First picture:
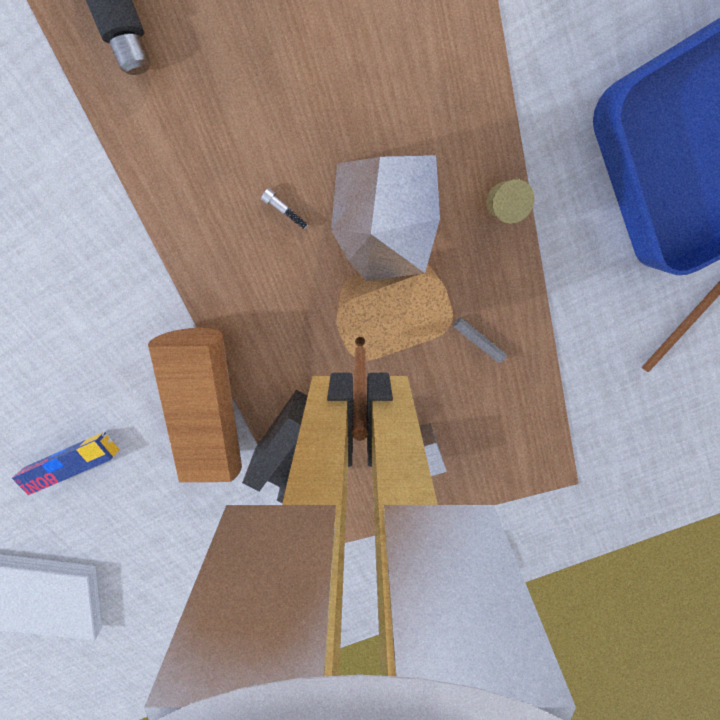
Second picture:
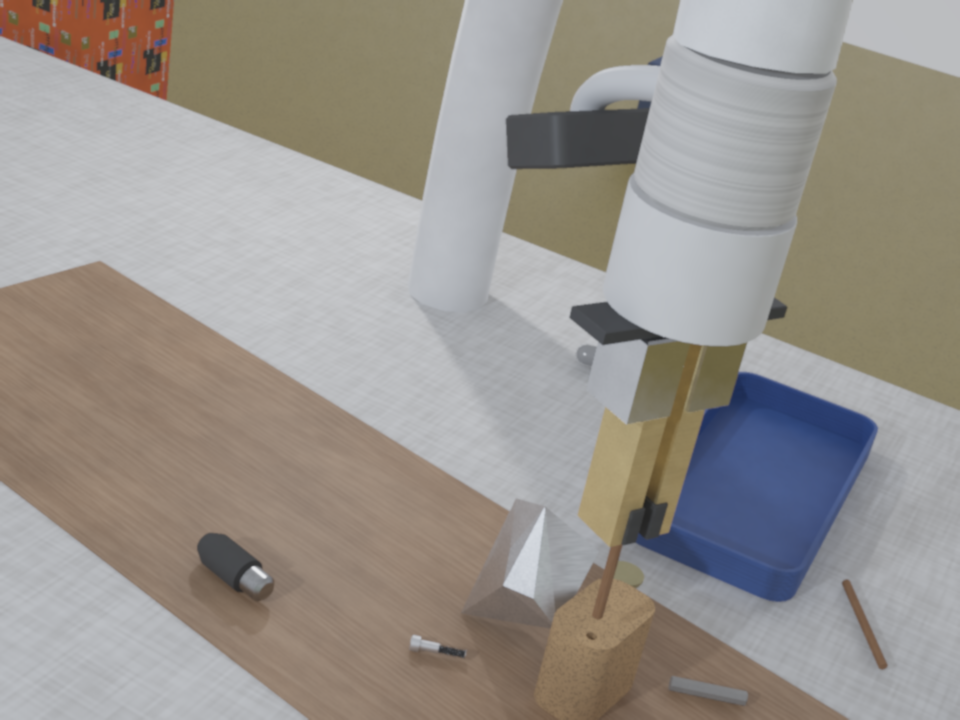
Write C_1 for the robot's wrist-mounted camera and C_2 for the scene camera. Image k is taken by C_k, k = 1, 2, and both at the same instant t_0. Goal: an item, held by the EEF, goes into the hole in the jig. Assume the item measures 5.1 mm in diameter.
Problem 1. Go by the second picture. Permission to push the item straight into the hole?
Yes. It's lined up and straight, so push it straight in.
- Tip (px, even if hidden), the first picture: [360, 350]
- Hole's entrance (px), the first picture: [360, 341]
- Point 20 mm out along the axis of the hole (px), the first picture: [360, 357]
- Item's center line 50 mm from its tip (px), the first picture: [360, 402]
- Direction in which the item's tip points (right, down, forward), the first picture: [0.00, -0.40, 0.92]
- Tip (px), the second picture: [597, 616]
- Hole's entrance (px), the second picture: [591, 636]
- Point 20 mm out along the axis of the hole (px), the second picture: [601, 602]
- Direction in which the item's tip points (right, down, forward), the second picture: [-0.17, 0.86, 0.47]
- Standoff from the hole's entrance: 11.5 mm
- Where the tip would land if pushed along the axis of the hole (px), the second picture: [591, 636]
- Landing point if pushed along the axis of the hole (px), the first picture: [360, 341]
